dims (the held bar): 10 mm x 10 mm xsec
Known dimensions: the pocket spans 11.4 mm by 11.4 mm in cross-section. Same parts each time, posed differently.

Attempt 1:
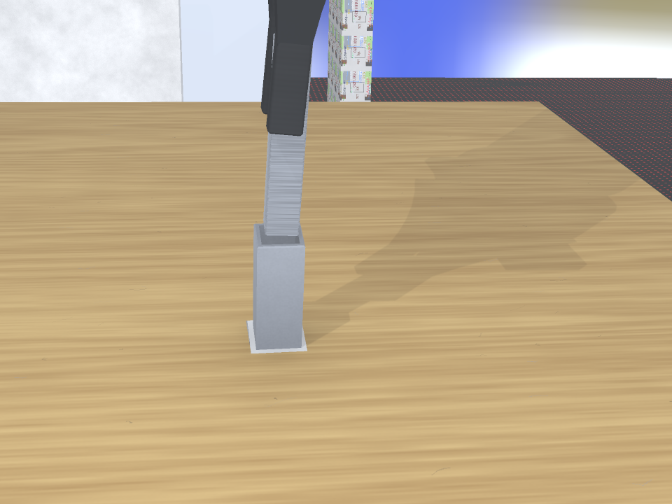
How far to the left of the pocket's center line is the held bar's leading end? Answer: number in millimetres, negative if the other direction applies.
-0.5
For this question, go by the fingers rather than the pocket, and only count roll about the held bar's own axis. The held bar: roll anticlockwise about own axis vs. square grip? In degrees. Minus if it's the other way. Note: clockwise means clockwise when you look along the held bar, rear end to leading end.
0
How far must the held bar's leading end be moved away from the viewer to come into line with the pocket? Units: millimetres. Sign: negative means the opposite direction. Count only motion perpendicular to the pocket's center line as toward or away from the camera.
-1.4

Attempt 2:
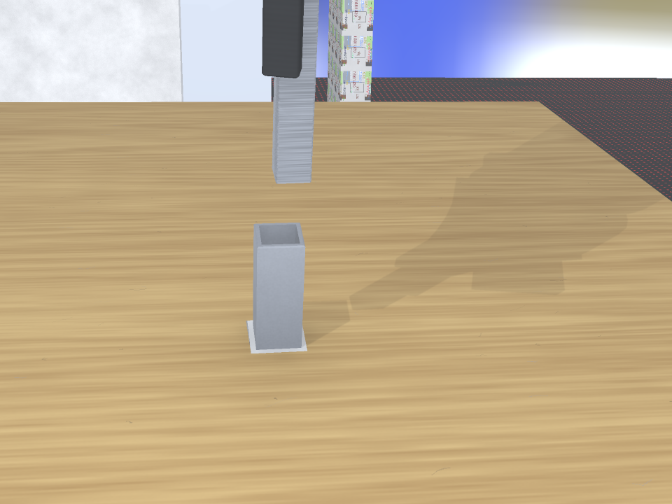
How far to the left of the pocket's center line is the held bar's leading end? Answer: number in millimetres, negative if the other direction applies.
-3.1
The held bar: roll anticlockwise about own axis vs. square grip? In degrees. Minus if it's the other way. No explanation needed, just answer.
16
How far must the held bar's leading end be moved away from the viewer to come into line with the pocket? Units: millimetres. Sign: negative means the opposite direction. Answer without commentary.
6.0

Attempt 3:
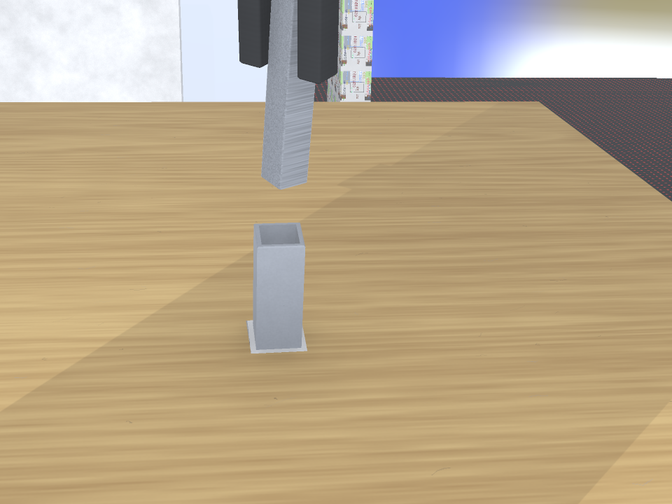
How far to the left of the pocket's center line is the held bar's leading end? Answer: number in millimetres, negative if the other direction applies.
-1.0
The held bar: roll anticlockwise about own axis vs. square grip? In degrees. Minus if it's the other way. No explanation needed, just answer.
-19
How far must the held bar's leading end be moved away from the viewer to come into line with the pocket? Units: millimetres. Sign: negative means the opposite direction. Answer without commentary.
-1.2

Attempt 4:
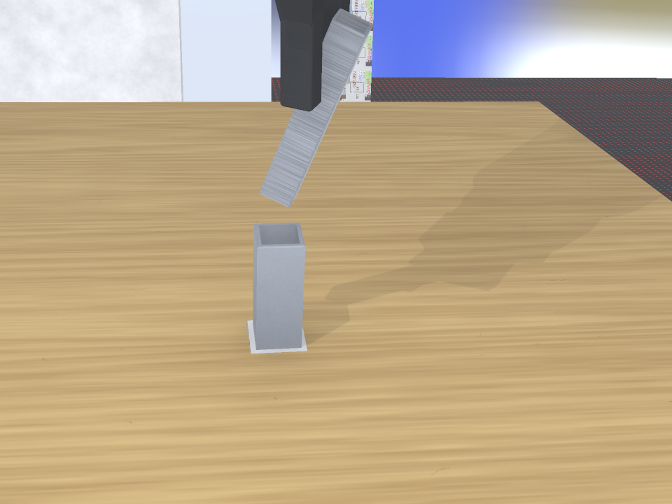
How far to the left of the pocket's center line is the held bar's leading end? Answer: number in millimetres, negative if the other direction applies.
0.4
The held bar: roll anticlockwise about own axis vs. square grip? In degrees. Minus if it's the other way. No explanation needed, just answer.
9
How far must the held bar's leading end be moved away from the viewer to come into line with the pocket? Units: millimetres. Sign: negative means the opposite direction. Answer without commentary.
-4.9

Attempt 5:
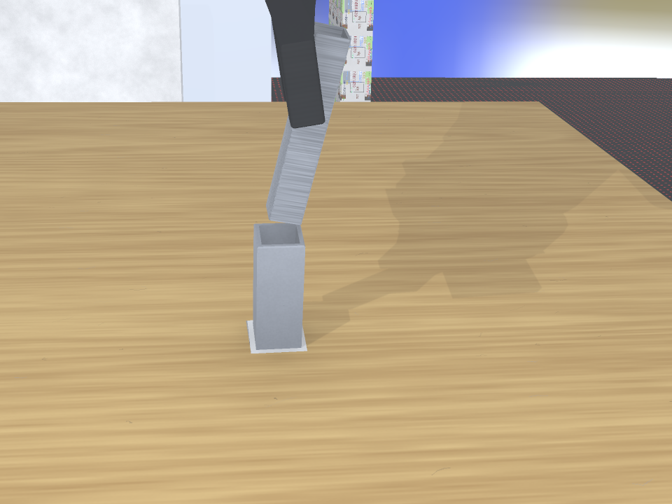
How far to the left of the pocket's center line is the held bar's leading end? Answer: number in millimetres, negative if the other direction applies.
-1.2
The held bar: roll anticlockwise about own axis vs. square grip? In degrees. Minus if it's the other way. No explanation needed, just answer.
1
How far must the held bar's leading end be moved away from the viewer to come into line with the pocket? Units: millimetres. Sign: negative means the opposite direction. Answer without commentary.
-3.5

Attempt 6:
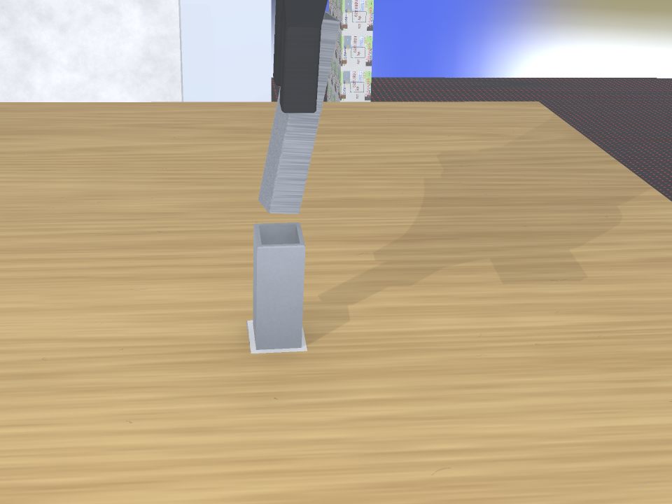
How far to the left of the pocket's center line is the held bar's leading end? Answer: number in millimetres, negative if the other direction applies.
0.4
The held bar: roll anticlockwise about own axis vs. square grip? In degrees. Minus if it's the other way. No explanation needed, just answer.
15
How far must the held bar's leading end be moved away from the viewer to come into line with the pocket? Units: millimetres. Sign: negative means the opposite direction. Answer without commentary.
-3.8

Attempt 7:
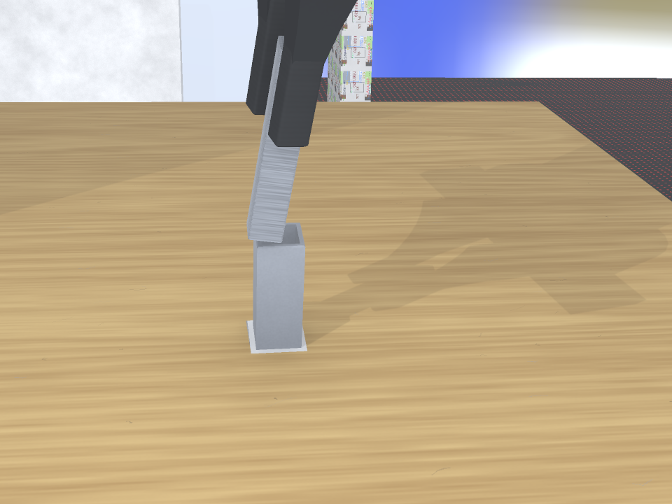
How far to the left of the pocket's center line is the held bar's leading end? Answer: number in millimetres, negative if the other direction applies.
4.4
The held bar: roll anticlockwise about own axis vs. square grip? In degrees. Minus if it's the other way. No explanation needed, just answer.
-16
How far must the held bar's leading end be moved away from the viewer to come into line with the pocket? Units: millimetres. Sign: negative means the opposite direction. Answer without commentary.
5.7

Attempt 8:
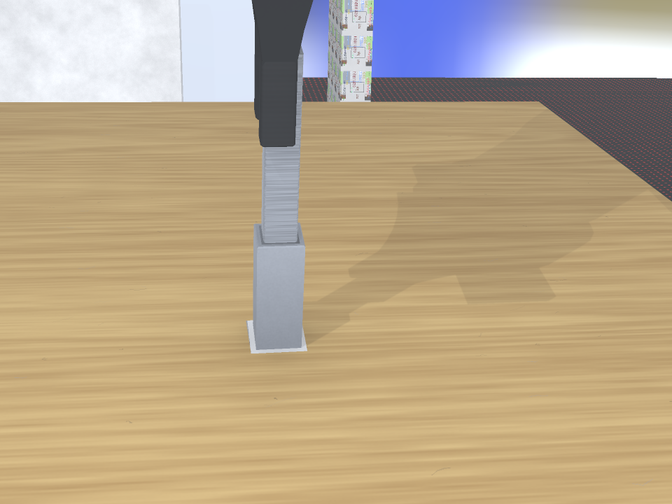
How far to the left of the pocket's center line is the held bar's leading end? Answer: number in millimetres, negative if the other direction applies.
0.0
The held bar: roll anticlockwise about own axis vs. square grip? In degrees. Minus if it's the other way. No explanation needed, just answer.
0
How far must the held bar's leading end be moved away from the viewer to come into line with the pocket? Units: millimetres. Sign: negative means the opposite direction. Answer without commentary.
0.0
